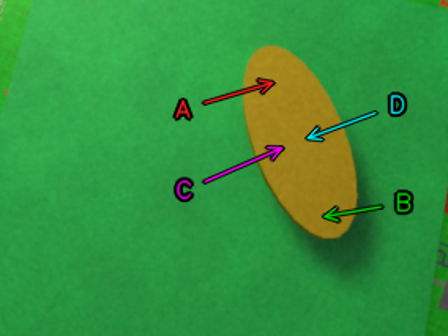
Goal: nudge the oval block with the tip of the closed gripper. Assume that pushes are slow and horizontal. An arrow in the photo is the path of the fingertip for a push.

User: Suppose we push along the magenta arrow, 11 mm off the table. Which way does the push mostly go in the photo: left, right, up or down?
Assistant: right

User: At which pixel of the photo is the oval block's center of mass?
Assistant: (297, 142)

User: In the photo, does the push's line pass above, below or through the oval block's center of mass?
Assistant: Through it

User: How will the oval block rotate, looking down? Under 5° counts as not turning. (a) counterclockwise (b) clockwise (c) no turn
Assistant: c
